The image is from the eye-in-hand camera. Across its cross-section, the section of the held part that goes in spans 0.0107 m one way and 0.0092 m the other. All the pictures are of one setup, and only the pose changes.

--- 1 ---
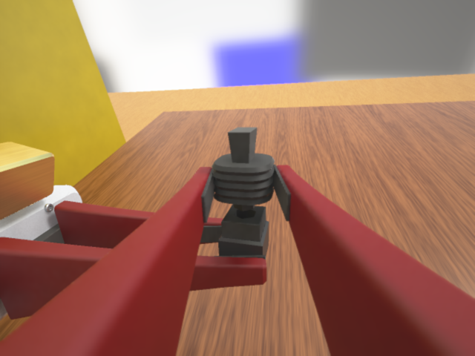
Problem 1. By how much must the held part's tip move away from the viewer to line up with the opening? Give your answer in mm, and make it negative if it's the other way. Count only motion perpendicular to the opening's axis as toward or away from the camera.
-0.1
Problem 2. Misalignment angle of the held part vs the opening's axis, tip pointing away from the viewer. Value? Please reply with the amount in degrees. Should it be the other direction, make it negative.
0
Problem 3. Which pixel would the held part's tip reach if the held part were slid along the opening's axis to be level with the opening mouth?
[244, 213]

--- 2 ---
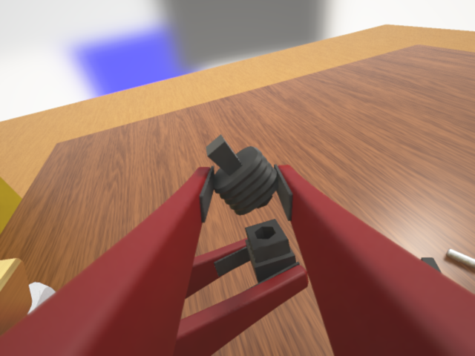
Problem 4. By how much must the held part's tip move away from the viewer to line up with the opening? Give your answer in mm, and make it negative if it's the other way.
-0.2
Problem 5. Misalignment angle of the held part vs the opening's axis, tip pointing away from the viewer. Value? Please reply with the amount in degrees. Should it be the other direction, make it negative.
3
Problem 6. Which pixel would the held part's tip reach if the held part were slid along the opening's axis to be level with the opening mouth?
[270, 231]

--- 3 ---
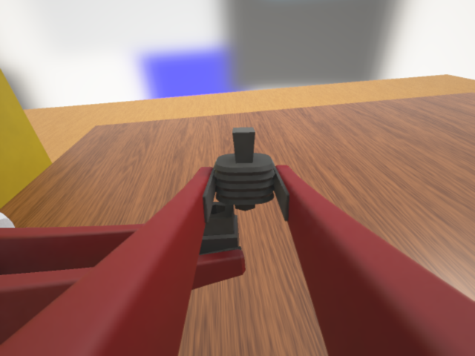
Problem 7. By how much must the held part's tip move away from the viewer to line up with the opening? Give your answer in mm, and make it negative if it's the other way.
2.0
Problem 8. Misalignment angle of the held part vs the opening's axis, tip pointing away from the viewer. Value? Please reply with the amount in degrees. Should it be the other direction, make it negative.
2
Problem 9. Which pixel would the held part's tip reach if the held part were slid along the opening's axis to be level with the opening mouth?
[245, 208]

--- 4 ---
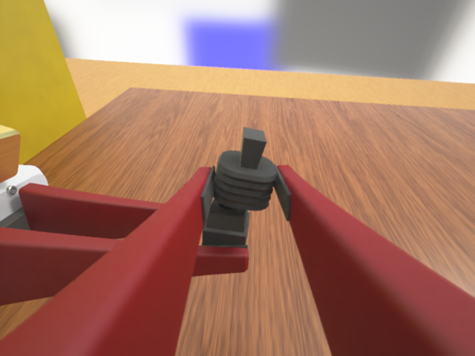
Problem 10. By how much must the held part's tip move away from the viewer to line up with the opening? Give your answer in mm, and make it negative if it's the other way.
2.6
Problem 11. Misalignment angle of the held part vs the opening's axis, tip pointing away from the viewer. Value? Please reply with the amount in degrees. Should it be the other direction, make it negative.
4
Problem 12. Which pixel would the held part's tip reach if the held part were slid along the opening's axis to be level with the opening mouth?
[237, 207]

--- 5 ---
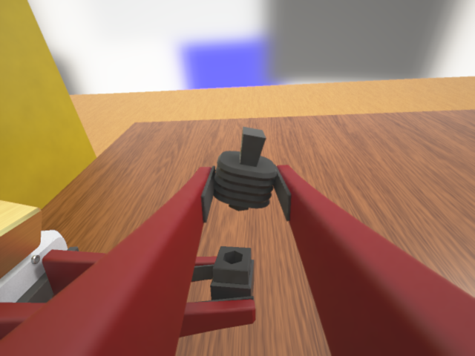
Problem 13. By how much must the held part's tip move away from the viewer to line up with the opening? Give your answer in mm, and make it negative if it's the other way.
2.7
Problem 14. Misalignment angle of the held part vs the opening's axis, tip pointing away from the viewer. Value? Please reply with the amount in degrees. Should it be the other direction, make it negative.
4
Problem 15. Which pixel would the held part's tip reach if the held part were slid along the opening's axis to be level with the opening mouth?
[239, 260]

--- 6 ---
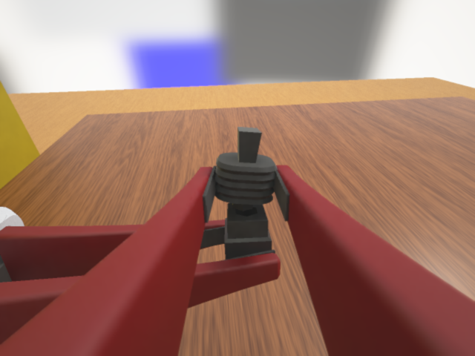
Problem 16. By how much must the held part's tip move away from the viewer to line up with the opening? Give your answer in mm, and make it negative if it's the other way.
-2.4
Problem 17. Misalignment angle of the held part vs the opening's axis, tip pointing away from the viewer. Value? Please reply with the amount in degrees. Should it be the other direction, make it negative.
-1
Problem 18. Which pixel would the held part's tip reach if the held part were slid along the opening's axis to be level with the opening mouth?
[242, 208]

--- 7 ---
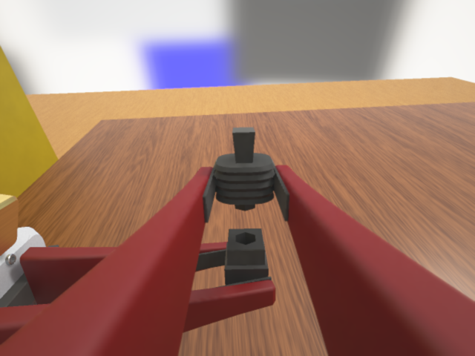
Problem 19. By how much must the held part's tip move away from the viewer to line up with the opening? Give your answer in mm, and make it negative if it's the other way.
0.0
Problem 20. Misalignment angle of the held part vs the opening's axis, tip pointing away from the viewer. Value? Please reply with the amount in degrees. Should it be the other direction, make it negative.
0
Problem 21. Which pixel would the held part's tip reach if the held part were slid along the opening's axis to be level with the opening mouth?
[245, 238]

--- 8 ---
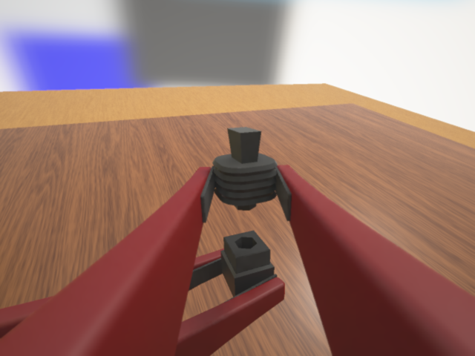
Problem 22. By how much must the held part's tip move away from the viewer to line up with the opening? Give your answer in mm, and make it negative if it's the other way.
-0.2
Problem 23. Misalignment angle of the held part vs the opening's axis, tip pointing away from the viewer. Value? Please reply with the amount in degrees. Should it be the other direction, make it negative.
0
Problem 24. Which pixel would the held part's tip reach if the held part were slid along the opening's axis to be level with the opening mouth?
[245, 242]
